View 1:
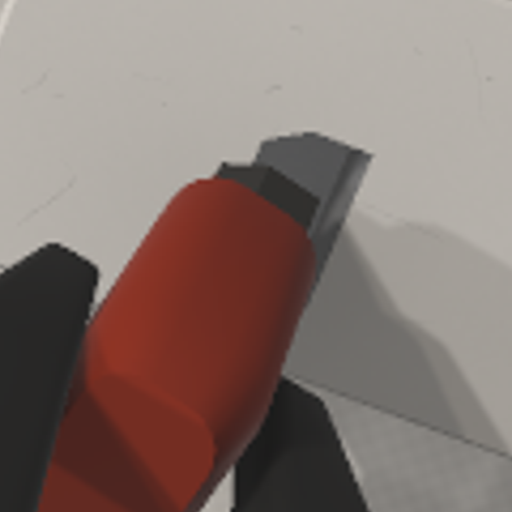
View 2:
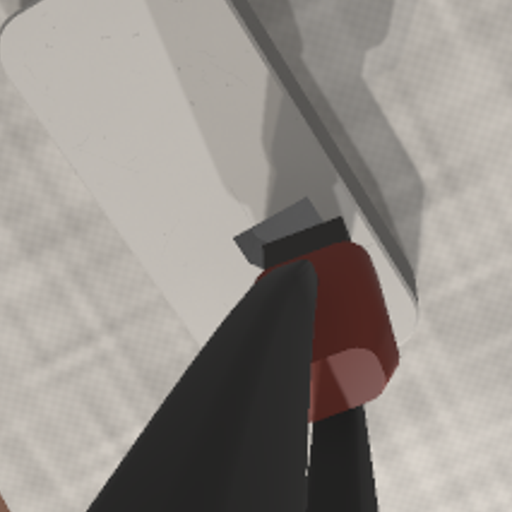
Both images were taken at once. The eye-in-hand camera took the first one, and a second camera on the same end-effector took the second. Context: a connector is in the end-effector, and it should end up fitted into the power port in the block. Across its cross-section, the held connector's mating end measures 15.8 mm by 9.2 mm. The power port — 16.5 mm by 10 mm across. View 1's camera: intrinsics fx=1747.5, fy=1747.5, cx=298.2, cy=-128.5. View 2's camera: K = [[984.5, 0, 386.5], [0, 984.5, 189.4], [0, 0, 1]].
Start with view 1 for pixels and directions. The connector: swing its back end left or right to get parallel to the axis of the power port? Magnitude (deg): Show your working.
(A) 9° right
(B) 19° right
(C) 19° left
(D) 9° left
Leading end at (233, 236)
30 mm back along its center line: (156, 390)
If it were straight, that would be at (218, 395)
The difference has a component of 61.7 px left
At about 13.32 px/mm, that's 61.7 / 13.32 = 4.6 mm
Its back end leans asin(4.6 / 30) = 9° that way, so its leading end points right
Answer: A

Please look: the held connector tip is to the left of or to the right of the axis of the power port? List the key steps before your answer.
Leading end at (233, 236), power port at (289, 214)
Gap along the axis ≈ 1.2 mm
Pushed straight in, it lands at (233, 231)
Its miss has a component of 54.8 px left
Scale that way ≈ 10.82 px/mm
Offset = 54.8 / 10.82 = 5.1 mm
Answer: left

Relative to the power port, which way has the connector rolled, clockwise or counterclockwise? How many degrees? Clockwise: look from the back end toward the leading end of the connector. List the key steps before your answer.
Across its leading end, its midline runs from (191, 208) to (274, 264)
Matched to the power port, that would run from (187, 215) to (279, 257)
So it's rolled about 11° clockwise
Answer: 11° clockwise

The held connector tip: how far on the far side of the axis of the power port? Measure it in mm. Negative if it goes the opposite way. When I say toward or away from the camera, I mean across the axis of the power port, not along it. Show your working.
View 1: leading end at (233, 236), power port at (289, 214)
View 2: leading end at (310, 249), power port at (283, 238)
Let g be the gap along the axis, d the offset away from view 1's camera, and s the offset to the right in view 1
s ≈ -5.1 mm
In view 1 it looks 2.1 mm out along the axis: 0.38 g + 0.93 d + 0.04 s = 2.1
In view 2 it looks 1.1 mm out along the axis: 0.38 g - 0.81 d - 0.45 s = 1.1
Solving: g = 1.1 mm, d = 2.0 mm
Answer: 2.0

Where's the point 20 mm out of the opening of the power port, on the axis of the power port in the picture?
(288, 309)

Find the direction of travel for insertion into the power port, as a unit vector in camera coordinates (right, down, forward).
[0.00, -0.19, 0.98]

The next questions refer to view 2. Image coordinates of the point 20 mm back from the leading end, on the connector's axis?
(319, 304)

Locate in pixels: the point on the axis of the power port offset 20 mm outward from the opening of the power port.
(274, 282)

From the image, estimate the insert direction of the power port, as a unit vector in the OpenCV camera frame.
[-0.03, -0.32, 0.95]

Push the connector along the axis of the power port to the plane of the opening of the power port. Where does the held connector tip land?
(310, 247)

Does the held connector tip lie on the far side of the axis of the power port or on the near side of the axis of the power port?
far side

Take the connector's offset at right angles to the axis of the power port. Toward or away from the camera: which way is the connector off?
Away from the camera
